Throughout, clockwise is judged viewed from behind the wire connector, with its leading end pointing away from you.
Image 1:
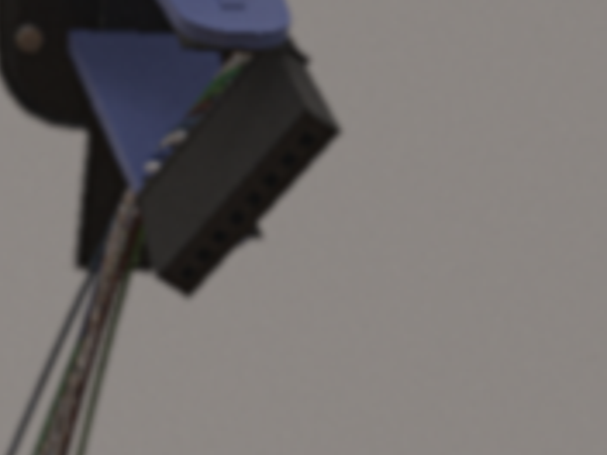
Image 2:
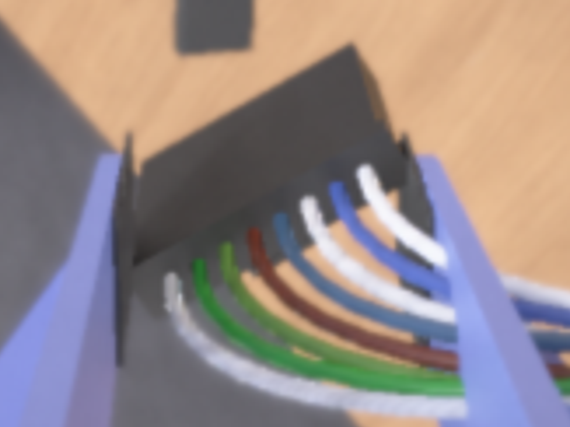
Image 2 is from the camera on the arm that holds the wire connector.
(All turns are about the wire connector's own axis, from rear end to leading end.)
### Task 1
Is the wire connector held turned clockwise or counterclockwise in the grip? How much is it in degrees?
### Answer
Counterclockwise, 32 degrees
